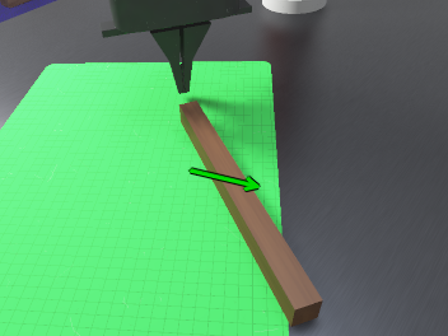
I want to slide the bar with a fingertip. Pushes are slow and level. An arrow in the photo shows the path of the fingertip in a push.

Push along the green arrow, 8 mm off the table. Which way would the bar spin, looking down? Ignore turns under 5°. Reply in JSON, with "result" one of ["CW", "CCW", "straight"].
{"result": "CW"}
